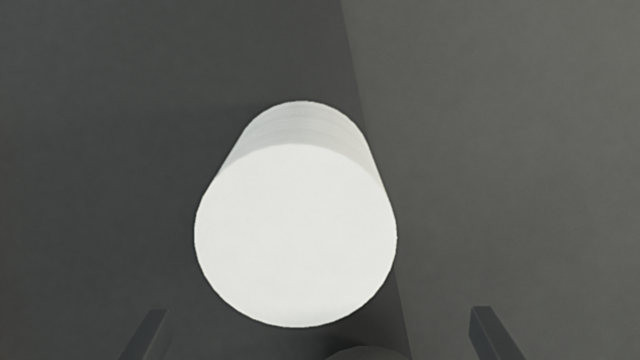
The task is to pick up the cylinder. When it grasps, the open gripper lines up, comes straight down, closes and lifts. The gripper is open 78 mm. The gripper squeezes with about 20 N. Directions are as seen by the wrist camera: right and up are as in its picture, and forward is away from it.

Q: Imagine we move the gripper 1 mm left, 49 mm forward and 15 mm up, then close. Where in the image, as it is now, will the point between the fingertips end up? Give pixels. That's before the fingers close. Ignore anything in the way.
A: (317, 242)

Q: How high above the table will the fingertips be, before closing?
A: 17 mm

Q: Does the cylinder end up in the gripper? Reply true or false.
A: false

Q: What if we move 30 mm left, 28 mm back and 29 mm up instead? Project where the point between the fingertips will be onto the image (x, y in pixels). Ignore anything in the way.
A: (172, 221)

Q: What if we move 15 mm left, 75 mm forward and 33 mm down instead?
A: (283, 350)

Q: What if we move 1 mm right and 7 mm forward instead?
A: (322, 315)
